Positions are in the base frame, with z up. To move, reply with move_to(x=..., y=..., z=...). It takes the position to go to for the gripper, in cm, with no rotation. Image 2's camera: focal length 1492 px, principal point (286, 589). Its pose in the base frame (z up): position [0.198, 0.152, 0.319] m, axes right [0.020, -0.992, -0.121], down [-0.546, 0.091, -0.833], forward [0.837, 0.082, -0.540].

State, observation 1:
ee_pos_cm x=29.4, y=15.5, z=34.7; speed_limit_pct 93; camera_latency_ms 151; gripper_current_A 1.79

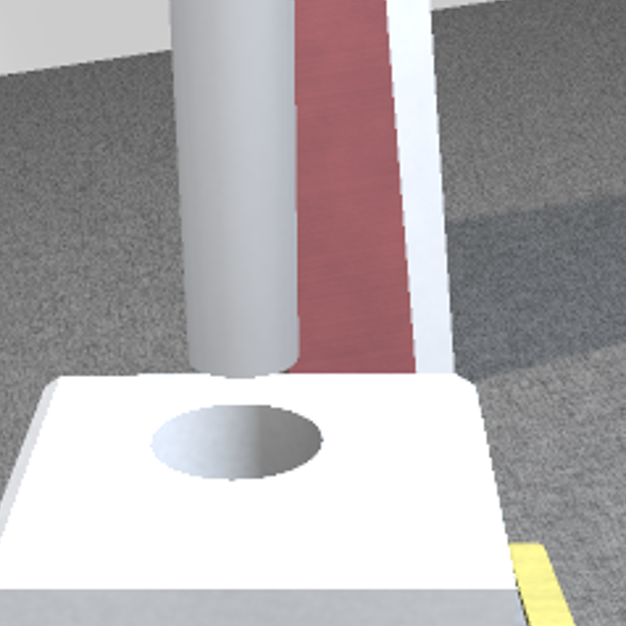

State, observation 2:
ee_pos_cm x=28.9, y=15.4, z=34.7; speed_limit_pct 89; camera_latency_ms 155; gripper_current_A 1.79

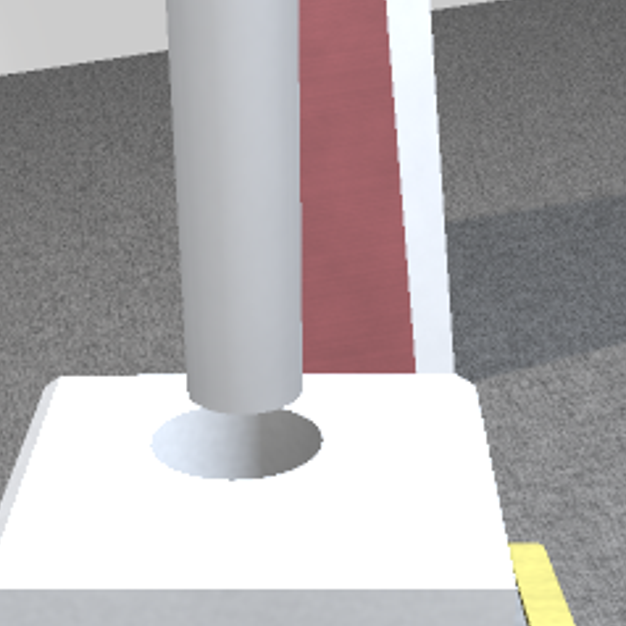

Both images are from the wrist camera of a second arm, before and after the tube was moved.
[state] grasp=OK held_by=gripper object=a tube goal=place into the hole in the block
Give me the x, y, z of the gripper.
x=28.9, y=15.4, z=34.7
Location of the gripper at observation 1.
x=29.4, y=15.5, z=34.7
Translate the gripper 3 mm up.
move_to(x=28.9, y=15.4, z=35.0)
